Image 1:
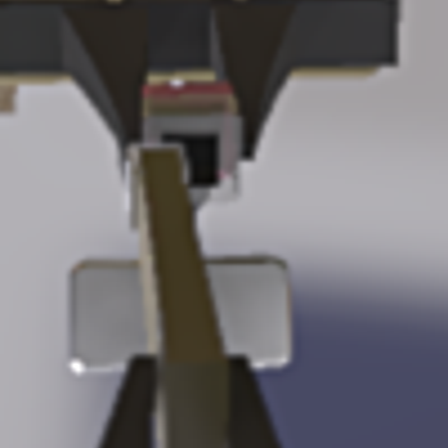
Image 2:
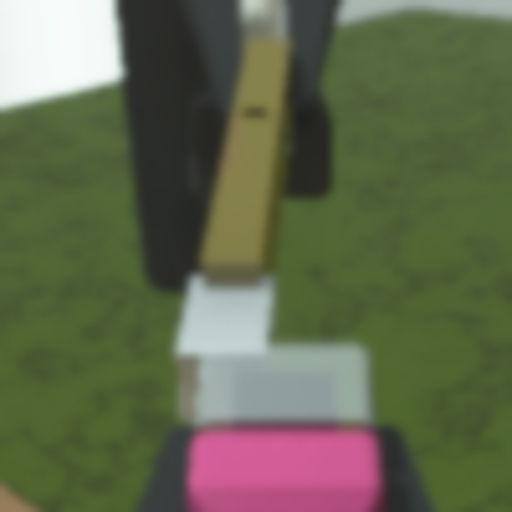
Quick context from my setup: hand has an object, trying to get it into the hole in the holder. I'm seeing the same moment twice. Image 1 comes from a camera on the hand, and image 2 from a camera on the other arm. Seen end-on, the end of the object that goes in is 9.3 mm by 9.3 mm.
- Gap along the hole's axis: 3.0 mm
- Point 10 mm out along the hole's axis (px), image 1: x=193, y=178
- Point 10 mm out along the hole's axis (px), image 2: x=283, y=358
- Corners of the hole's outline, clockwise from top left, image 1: x=162, y=132, x=220, y=131, x=220, y=186, x=163, y=188
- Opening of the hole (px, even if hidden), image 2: x=284, y=412
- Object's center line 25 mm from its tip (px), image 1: x=163, y=225
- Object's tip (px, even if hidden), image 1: x=154, y=170
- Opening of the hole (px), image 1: x=191, y=160
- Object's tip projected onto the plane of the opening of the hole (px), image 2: x=221, y=405
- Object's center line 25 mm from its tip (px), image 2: x=241, y=265
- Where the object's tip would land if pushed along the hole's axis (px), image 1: x=154, y=165
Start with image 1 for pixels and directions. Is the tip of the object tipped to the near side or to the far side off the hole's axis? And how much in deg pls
1.4 deg to the near side
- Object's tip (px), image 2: x=222, y=388
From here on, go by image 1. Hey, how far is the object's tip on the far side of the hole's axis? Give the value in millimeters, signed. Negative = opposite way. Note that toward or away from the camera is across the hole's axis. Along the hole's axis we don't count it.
0.7
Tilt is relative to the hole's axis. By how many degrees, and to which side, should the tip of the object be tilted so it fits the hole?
3.2° to the right
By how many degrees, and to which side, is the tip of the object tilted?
3.2° to the left
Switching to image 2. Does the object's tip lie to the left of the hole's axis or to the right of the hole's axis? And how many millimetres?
6.6 mm left
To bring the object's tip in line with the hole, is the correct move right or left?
Right
